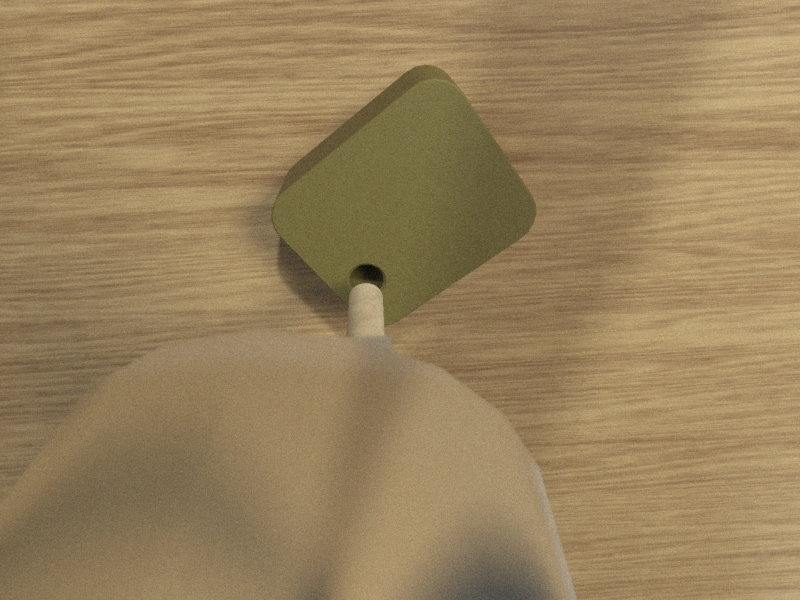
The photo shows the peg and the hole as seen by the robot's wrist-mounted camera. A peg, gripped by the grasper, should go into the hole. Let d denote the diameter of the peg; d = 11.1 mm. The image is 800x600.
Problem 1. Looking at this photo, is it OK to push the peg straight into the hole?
Yes. It's lined up and straight, so push it straight in.
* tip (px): (365, 298)
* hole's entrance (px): (366, 281)
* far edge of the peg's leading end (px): (365, 312)
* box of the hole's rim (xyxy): [349, 265, 383, 295]
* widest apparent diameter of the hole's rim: 34 px
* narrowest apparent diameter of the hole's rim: 30 px
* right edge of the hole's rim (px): (383, 281)
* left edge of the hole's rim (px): (349, 280)
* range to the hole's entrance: 18.9 cm
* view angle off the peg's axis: 30 deg
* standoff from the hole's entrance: 12 mm
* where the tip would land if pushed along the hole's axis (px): (366, 280)
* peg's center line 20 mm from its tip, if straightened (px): (365, 332)
